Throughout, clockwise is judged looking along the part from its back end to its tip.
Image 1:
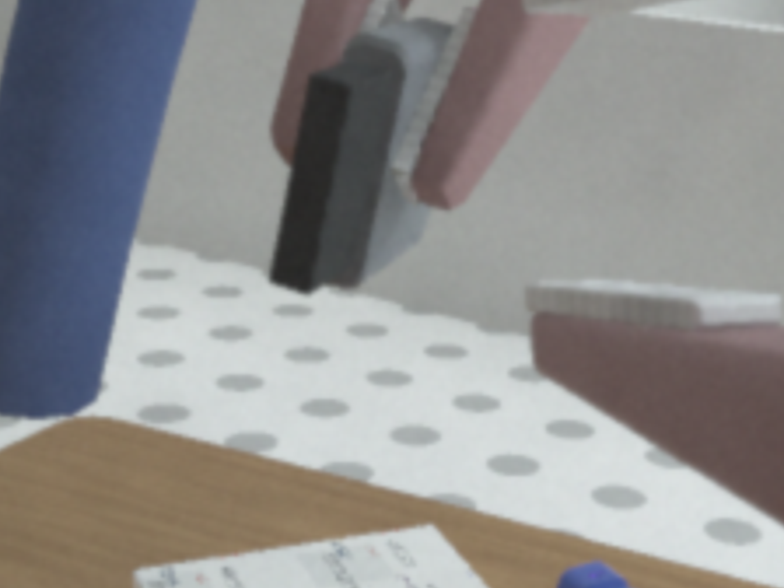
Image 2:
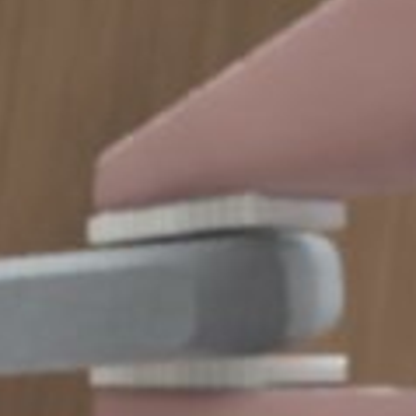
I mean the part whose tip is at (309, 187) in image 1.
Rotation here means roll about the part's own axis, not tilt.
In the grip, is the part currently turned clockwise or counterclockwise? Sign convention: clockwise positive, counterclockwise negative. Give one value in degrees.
-4

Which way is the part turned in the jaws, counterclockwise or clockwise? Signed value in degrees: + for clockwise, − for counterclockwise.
-4
